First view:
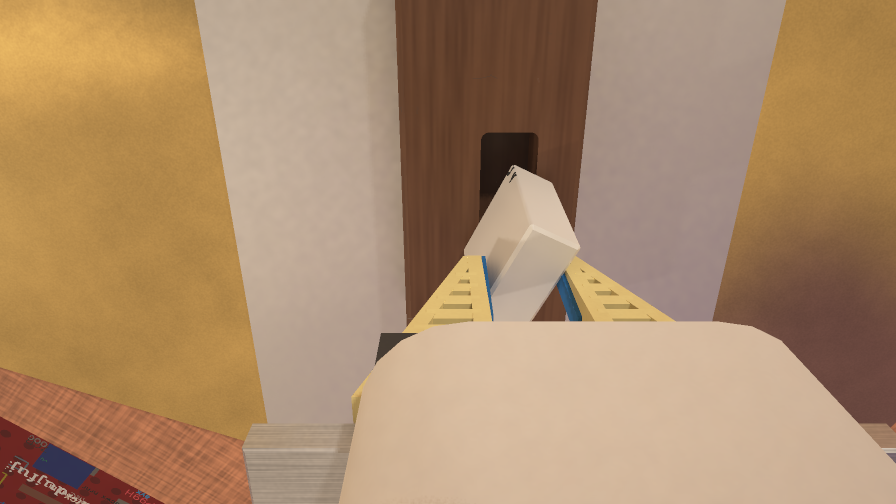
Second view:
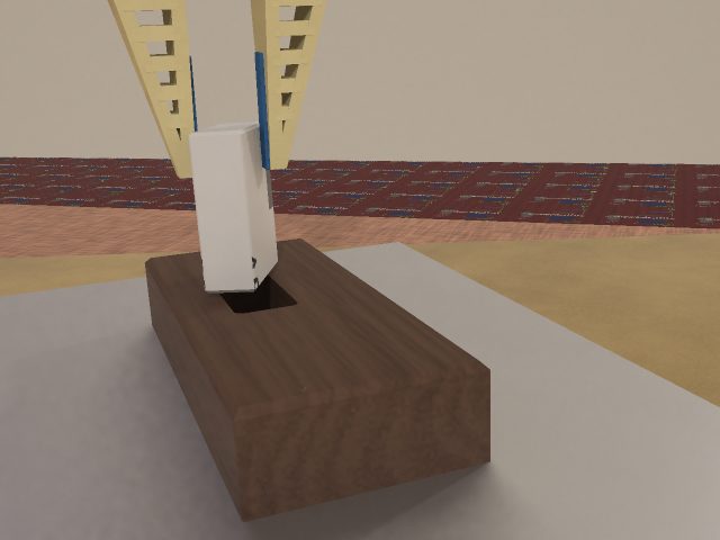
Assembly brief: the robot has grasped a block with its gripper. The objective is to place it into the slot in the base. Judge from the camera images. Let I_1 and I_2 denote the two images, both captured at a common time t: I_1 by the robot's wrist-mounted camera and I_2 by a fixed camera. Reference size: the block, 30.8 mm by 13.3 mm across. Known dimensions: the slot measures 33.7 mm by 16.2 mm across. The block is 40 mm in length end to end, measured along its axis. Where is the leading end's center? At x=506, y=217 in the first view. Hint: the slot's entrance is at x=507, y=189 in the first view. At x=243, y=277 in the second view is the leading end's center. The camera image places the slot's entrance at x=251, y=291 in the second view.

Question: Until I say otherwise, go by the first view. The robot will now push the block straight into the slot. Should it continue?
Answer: Not yet. Swing the block's tail end 2° toward the viewer, pivoting on its leading end. Turn it 26° anticlockwise, as seen from its tail end. Shift the block 2.2 mm to the right and 7.7 mm toward the viewer. Then slide it straight in.
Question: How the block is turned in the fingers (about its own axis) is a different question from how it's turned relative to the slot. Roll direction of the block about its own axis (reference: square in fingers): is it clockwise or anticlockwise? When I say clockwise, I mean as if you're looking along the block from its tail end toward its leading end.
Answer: Clockwise
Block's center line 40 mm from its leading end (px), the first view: x=523, y=288
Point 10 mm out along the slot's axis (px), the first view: x=510, y=202
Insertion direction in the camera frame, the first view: [0.00, -0.44, 0.90]
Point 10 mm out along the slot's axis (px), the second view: x=248, y=254
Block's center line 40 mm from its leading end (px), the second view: x=229, y=128
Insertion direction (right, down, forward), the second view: [0.04, 0.96, 0.27]
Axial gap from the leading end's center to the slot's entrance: 1.6 mm
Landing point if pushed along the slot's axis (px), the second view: x=244, y=283
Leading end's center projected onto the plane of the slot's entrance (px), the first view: x=506, y=215
